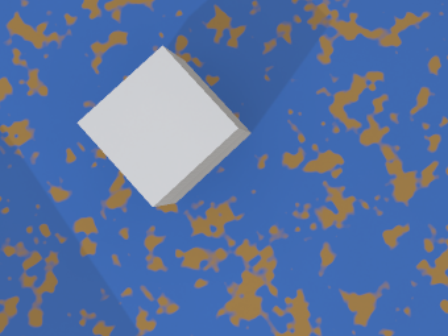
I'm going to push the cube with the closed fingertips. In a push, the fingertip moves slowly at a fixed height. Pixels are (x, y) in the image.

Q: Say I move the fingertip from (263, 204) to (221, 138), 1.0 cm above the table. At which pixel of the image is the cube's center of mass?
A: (169, 128)

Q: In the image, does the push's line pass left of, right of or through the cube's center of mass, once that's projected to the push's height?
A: Right of it

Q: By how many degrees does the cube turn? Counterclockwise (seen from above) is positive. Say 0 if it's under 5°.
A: 14
